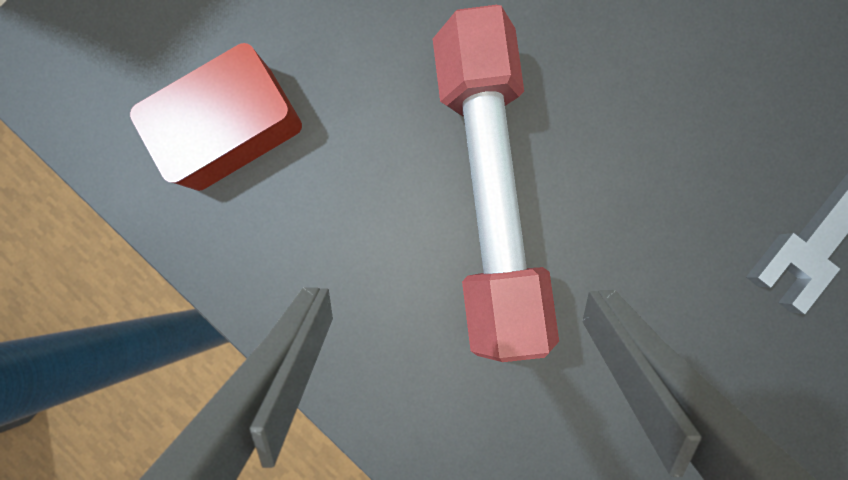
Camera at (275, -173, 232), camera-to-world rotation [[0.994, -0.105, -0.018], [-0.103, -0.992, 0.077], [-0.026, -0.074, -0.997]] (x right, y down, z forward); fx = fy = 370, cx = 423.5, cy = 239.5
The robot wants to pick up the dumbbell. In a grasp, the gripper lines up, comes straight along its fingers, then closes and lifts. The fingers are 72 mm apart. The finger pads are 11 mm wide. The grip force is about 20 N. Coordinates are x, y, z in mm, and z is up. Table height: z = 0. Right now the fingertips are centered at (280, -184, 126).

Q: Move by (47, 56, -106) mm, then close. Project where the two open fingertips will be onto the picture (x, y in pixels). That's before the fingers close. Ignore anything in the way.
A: (453, 181) and (578, 181)

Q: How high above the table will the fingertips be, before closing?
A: 20 mm

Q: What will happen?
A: It's held firmly, and lifts cleanly.
